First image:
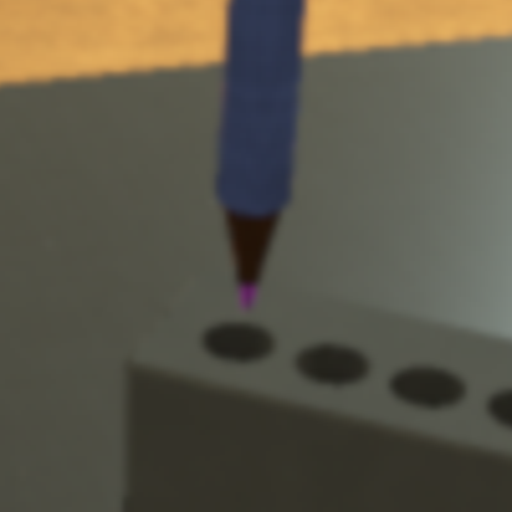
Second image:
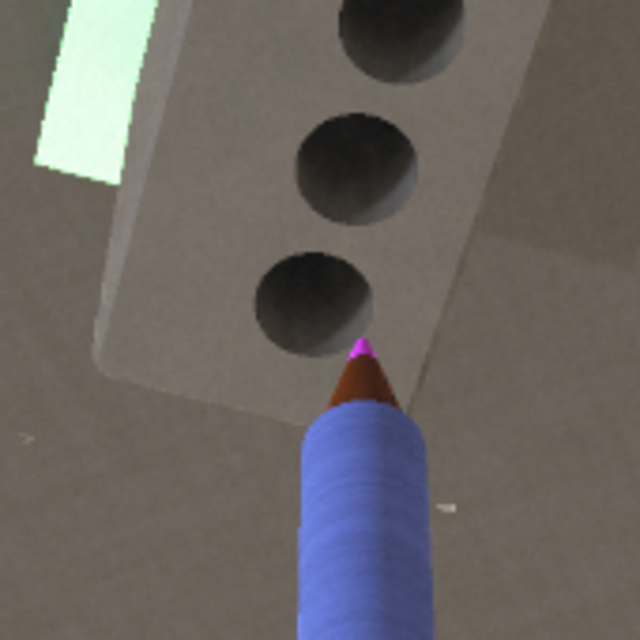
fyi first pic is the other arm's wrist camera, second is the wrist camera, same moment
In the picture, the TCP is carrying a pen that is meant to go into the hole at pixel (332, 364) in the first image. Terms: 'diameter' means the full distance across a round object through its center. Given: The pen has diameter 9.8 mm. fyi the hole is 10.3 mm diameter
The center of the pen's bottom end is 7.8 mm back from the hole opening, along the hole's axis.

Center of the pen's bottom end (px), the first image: (246, 309)
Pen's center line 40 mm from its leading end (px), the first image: (264, 28)
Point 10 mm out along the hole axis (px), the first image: (337, 299)
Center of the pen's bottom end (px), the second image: (362, 342)
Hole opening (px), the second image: (356, 170)
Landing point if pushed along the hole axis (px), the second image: (363, 296)
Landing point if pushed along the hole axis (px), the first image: (243, 359)
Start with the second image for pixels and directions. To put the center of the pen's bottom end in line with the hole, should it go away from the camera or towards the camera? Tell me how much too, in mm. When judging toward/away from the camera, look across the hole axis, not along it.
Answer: Towards, 11.8 mm
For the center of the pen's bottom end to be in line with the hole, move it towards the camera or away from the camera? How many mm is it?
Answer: Towards, 11.8 mm
